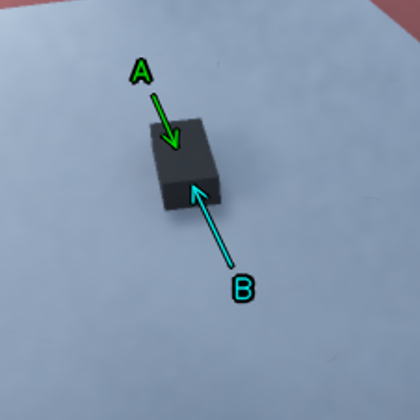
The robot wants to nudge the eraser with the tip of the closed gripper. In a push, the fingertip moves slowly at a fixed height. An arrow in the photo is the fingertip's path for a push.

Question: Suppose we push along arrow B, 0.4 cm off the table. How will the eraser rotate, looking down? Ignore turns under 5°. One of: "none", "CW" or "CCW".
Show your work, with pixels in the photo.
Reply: The push goes from (231, 265) to (193, 186).
In the photo, it goes mostly up.
The center of mass is at (183, 162).
The push's line passes through the center of mass.
Pushing up, through the center of mass, slides it with almost no turn.
Answer: none
